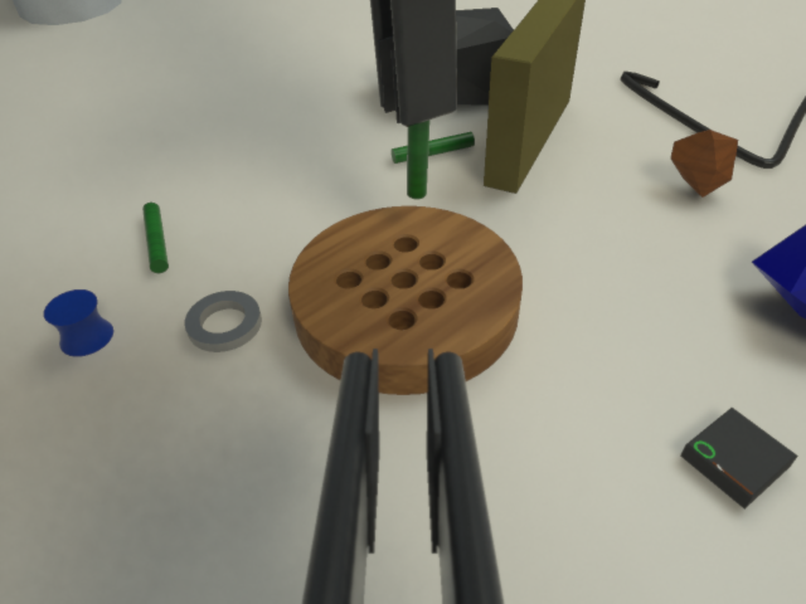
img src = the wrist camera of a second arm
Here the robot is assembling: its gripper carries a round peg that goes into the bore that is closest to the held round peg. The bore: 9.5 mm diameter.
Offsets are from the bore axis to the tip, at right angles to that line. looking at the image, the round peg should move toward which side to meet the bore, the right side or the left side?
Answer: the left side
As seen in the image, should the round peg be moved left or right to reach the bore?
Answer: Left
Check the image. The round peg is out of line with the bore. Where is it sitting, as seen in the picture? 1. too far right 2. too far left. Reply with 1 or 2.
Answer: 1
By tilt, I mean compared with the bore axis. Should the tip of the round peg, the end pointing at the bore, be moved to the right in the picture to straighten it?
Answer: Yes
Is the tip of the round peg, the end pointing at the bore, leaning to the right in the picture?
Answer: No
